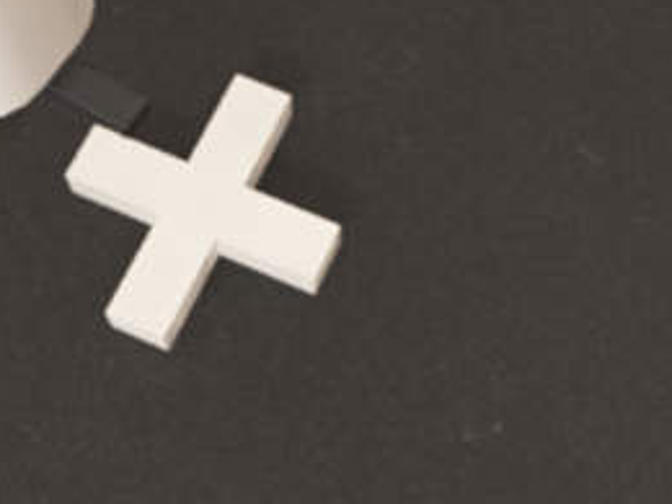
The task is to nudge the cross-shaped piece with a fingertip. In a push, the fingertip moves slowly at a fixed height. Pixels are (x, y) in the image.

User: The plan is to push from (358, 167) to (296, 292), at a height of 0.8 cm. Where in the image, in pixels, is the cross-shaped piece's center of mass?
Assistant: (203, 208)

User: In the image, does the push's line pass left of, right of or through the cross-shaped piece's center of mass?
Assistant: Right of it

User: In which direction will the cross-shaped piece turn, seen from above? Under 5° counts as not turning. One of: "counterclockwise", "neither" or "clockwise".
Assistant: clockwise
